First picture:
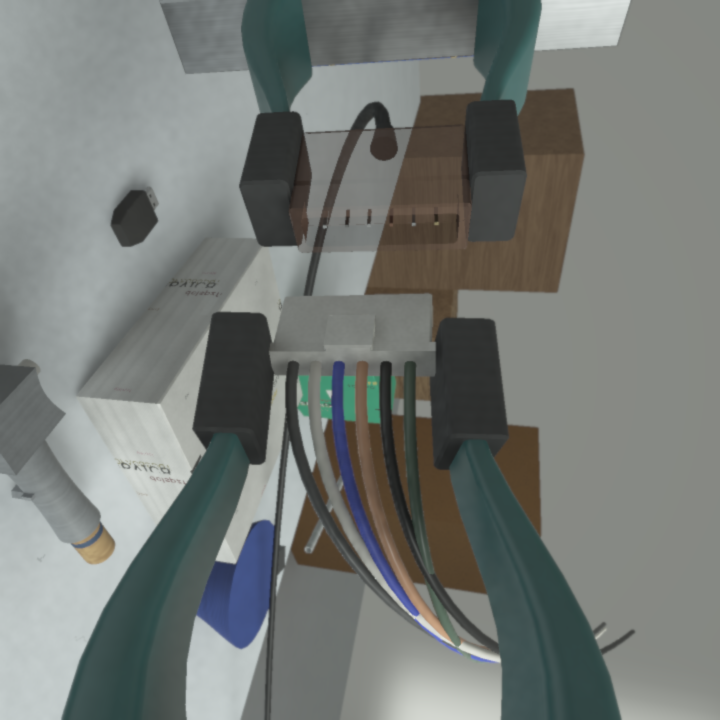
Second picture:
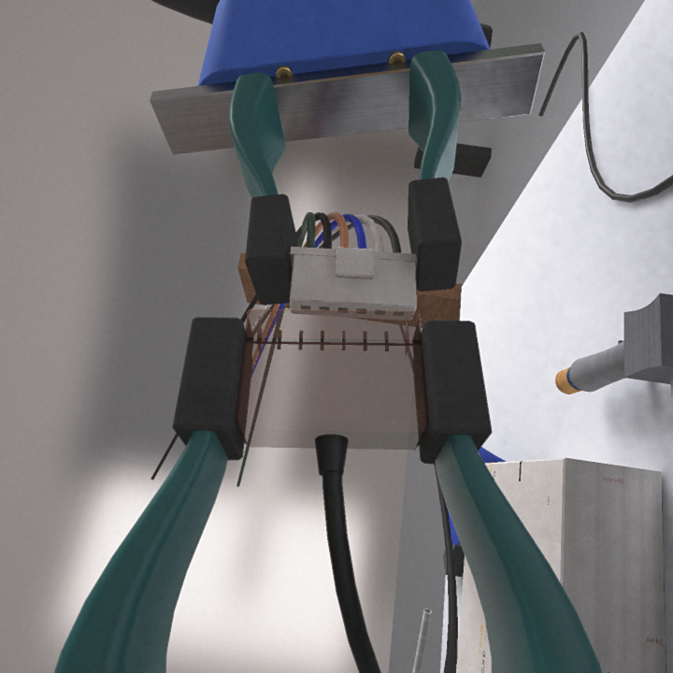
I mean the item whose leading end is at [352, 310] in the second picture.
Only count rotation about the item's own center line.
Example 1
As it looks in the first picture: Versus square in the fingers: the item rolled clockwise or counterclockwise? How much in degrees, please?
counterclockwise, 8.3°
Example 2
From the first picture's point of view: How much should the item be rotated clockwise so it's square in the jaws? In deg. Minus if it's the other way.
8.3
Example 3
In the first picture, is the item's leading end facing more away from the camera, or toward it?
away
